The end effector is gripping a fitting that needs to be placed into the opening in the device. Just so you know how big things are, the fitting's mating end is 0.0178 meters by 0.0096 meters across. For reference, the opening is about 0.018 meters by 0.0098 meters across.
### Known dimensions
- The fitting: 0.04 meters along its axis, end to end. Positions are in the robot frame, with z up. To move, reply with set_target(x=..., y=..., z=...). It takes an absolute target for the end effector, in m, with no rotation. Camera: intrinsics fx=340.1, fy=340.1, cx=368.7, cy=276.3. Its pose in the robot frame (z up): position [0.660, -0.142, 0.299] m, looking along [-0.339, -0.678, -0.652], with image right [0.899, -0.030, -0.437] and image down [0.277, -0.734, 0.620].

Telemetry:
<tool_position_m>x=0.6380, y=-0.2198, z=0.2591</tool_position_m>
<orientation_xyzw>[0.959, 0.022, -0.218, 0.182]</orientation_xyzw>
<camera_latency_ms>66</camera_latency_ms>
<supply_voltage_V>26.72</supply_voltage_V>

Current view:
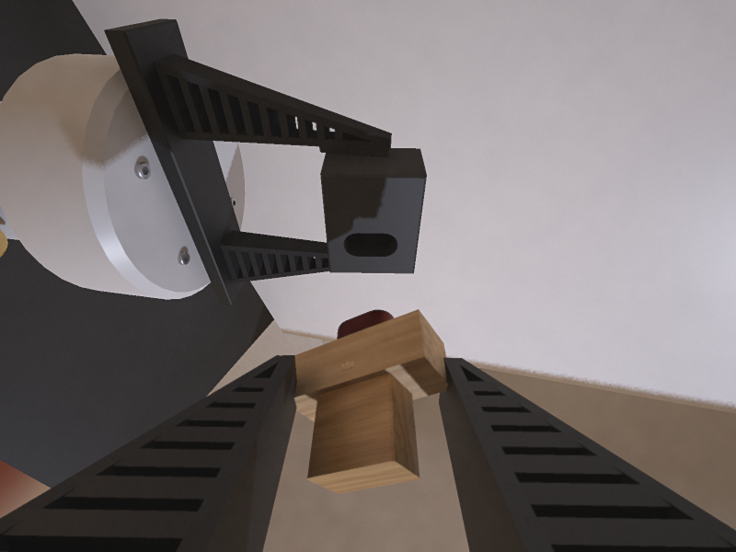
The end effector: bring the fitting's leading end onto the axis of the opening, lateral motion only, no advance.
set_target(x=0.6392, y=-0.2118, z=0.2586)
